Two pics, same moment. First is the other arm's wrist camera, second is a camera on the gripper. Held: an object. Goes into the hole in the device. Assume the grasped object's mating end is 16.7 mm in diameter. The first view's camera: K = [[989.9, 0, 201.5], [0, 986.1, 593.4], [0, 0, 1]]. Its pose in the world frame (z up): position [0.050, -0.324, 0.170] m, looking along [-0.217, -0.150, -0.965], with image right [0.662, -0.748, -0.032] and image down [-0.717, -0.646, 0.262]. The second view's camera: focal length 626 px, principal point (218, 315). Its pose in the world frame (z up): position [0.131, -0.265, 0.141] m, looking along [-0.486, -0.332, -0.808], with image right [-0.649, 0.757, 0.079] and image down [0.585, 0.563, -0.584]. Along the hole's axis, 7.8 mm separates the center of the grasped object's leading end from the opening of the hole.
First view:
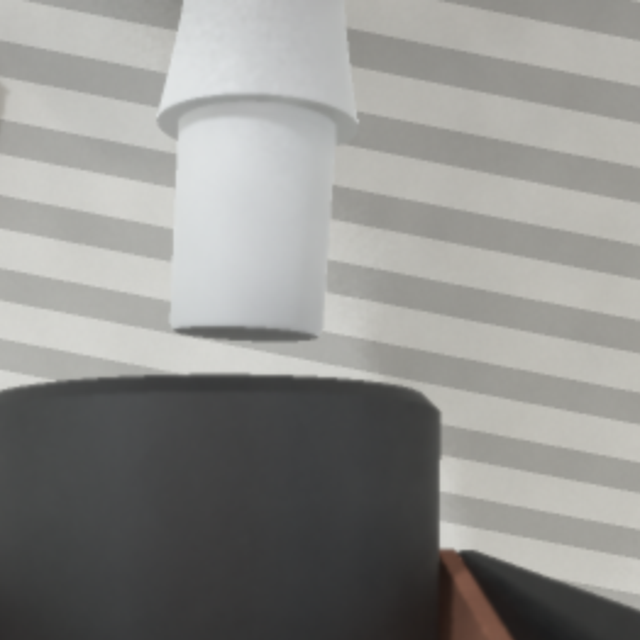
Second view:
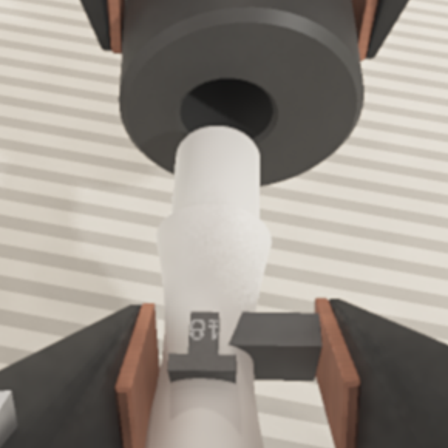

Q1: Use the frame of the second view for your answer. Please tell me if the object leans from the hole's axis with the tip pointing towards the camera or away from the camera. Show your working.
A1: Tip at (218, 156)
50 mm back along its center line: (206, 383)
If it were straight, that would be at (222, 392)
The difference has a component of 8.2 px towards the camera
At about 1.95 px/mm, that's 8.2 / 1.95 = 4.2 mm
Its tail end leans asin(4.2 / 50) = 5° that way, so its tip points away from the camera
=> away
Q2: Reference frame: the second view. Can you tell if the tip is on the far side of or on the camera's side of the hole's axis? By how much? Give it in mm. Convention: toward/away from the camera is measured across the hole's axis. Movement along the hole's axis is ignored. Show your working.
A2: The second view: tip at (218, 156), hole at (226, 117)
The first view: tip at (245, 334), hole at (231, 403)
Let g be the gap along the axis, d the offset away from the second view's camera, and s the offset to the right in the second view
s ≈ -1.9 mm
In the second view it looks 7.4 mm out along the axis: 0.73 g + 0.68 d + 0.01 s = 7.4
In the first view it looks 7.4 mm out along the axis: 0.99 g - 0.11 d + 0.01 s = 7.4
Solving: g = 7.8 mm, d = 2.6 mm
=> far side, 2.6 mm
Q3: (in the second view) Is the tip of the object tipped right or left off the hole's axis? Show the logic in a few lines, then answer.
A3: Tip at (218, 156)
50 mm back along its center line: (206, 383)
If it were straight, that would be at (222, 392)
The difference has a component of 15.6 px left
At about 6.04 px/mm, that's 15.6 / 6.04 = 2.6 mm
Its tail end leans asin(2.6 / 50) = 3° that way, so its tip points right
=> right
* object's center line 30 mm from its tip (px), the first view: (261, 41)
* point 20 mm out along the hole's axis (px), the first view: (230, 212)
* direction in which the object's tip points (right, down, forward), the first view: [-0.05, 0.99, 0.16]
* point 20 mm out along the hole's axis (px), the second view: (228, 198)
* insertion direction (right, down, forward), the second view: [-0.02, -0.90, 0.43]
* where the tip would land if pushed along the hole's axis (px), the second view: (217, 126)
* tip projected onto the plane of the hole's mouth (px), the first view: (246, 405)
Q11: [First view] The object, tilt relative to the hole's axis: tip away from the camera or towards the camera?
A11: away
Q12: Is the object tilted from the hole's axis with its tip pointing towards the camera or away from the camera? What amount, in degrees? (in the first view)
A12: away, 4 deg
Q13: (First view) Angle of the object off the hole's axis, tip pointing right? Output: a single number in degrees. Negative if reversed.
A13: -3
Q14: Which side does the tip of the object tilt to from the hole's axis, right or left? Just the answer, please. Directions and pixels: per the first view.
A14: left
